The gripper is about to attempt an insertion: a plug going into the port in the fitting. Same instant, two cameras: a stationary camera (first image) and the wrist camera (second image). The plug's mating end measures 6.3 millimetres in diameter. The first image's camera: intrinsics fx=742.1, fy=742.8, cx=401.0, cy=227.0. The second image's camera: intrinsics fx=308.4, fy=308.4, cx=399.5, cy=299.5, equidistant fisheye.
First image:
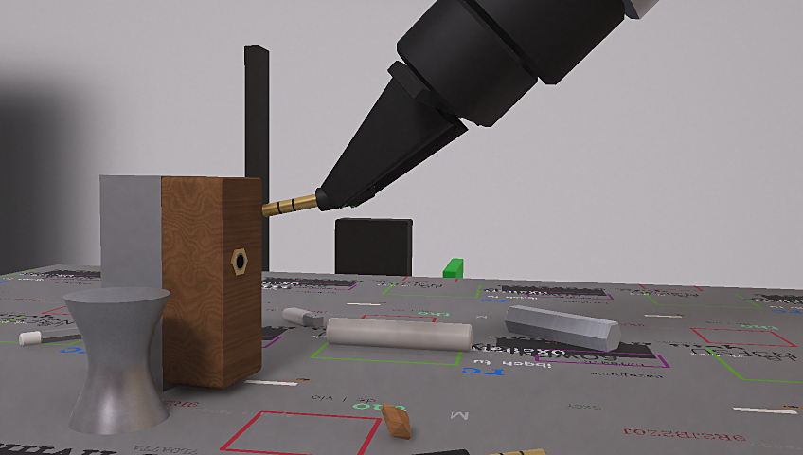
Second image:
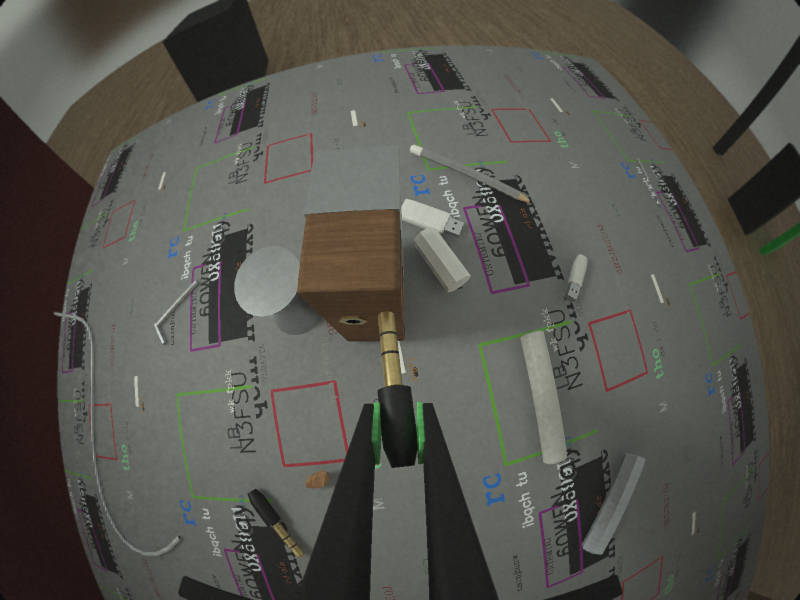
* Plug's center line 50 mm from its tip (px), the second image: x=400, y=446
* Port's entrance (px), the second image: x=353, y=321
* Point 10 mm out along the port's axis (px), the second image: x=352, y=342
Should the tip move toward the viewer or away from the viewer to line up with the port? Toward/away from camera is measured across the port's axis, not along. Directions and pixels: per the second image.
Away
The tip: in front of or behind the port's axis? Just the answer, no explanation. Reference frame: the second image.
In front
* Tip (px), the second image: x=385, y=313
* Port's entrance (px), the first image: x=240, y=261
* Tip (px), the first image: x=263, y=211
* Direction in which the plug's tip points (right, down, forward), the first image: [-0.96, 0.18, 0.23]
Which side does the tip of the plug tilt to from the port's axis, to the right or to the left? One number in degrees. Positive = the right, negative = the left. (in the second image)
-4
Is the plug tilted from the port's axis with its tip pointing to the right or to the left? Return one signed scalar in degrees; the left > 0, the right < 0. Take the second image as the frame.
4
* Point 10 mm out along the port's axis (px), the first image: x=258, y=262
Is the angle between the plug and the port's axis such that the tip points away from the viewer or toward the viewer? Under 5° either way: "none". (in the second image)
Away
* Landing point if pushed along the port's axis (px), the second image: x=385, y=306
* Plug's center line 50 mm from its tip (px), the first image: x=359, y=191
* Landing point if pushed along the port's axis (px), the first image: x=258, y=210
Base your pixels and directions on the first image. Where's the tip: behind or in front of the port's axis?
Behind
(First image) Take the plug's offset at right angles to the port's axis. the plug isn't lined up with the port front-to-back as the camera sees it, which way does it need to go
forward, toward the camera
